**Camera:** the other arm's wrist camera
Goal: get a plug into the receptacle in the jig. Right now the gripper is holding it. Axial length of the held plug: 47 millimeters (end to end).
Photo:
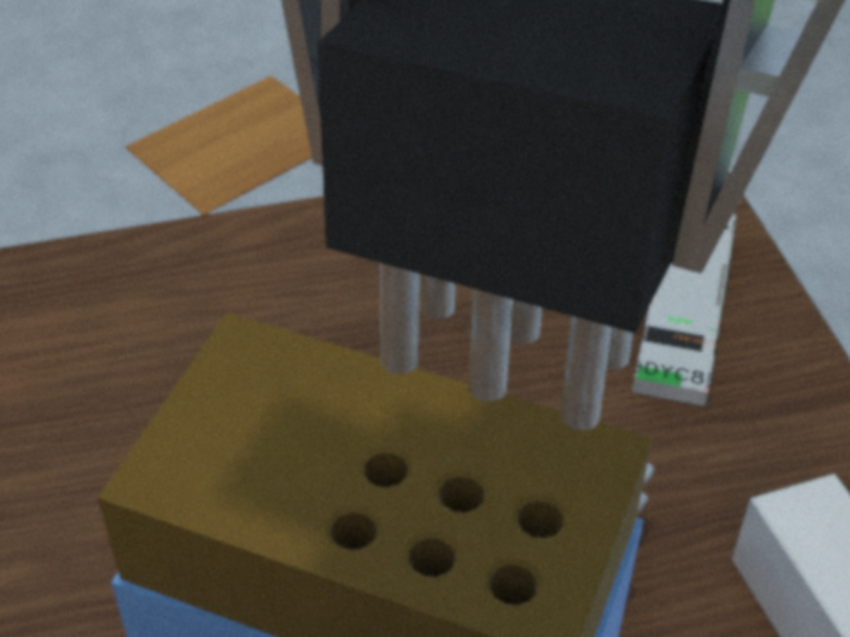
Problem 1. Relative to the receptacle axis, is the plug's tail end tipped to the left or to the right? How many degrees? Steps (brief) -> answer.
Tip at (504, 359)
30 mm back along its center line: (519, 159)
If it were straight, that would be at (518, 175)
The difference has a component of 0.1 px to the right
At about 9.0 px/mm, that's 0.1 / 9.0 = 0.0 mm
Its tail end leans asin(0.0 / 30) = 0° that way
=> 0°
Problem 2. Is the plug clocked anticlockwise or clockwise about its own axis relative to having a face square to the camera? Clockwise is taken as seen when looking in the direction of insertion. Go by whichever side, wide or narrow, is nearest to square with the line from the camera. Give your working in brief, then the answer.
Across its tip, its midline runs from (407, 331) to (608, 390)
Square to the camera, that would run from (398, 352) to (613, 367)
So it's rolled about 18° clockwise
=> Clockwise
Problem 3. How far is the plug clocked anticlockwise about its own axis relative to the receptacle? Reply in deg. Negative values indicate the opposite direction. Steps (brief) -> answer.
Across its tip, its midline runs from (407, 331) to (608, 390)
Matched to the receptacle, that would run from (405, 333) to (609, 387)
So it's rolled about 2° clockwise
=> -2
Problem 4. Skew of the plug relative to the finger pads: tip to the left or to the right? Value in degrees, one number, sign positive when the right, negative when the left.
2
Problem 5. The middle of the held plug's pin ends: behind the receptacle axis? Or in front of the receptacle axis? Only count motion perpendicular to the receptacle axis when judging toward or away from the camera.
Behind
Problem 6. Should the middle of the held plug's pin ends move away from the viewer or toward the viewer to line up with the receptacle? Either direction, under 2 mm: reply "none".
Toward
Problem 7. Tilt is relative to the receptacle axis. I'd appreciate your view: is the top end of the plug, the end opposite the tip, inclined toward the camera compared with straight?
No
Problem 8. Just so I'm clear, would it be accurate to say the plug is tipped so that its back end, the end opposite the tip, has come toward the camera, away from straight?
No
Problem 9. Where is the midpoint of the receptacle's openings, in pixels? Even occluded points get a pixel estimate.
(447, 522)
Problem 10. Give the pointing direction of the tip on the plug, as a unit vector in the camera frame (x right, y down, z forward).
[0.02, 0.75, 0.66]
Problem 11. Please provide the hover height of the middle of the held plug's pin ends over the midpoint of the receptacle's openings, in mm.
31.1
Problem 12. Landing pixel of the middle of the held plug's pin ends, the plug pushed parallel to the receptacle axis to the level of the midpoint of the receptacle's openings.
(493, 506)
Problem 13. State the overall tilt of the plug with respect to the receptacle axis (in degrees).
6
